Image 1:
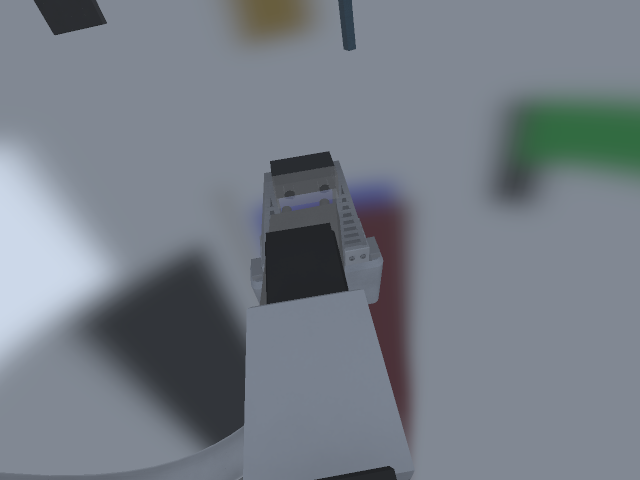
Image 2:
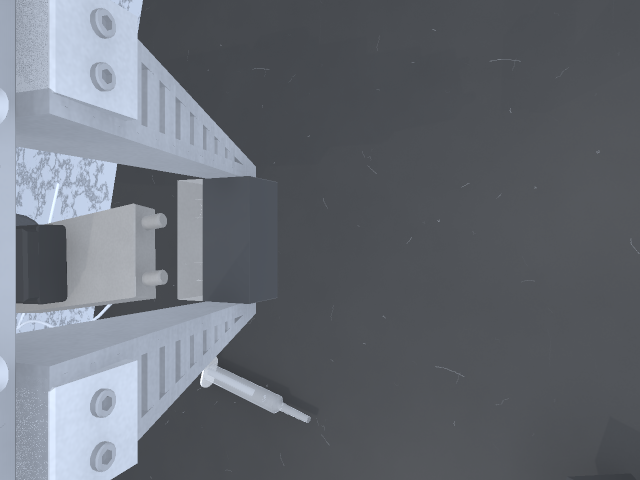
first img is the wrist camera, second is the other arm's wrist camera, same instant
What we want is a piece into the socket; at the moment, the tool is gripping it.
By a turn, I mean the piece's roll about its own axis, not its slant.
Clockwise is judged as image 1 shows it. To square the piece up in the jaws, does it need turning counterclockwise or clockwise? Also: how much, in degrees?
8 degrees clockwise
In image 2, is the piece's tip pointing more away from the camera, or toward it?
Toward
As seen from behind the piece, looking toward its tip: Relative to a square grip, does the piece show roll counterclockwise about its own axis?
Yes
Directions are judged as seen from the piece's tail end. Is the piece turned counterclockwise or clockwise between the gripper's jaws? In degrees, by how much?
8 degrees counterclockwise
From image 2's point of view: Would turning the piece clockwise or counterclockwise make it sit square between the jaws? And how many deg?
8 degrees counterclockwise
